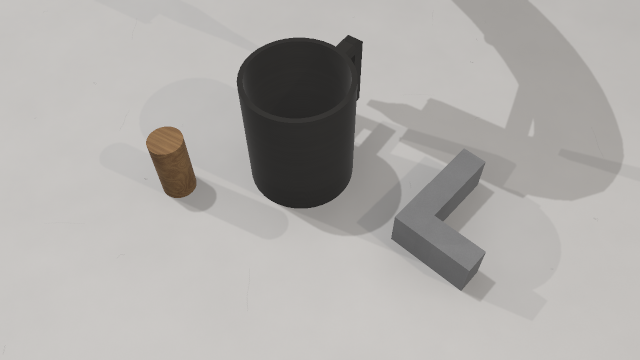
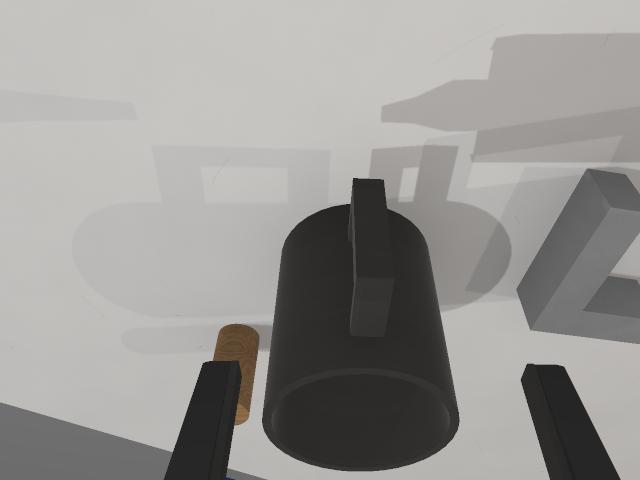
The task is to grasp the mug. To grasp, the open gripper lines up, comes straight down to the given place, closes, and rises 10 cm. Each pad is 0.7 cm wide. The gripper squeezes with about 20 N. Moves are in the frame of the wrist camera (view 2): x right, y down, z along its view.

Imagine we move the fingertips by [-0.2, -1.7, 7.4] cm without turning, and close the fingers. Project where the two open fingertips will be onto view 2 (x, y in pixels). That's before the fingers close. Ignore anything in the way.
[264, 275] and [443, 276]

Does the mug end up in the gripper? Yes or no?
Yes
